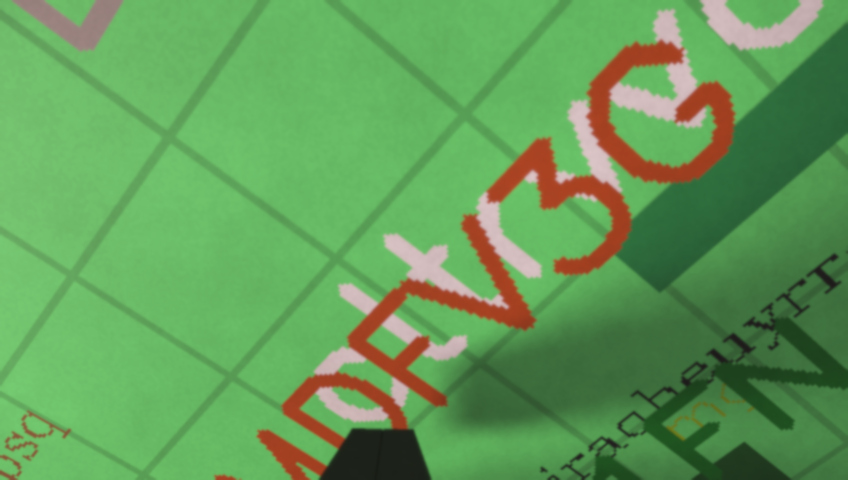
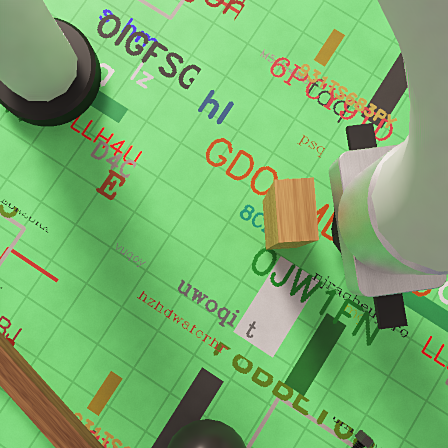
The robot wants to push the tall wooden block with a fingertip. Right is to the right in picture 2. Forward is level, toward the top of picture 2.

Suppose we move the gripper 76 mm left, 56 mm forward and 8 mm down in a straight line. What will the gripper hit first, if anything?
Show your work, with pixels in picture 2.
Path of the gripper's tip: (342, 234) to (247, 169)
Height above the table: 12 mm to 4 mm
After 15 mm, a finger hits the tall wooden block at (313, 177).
Answer: The tall wooden block
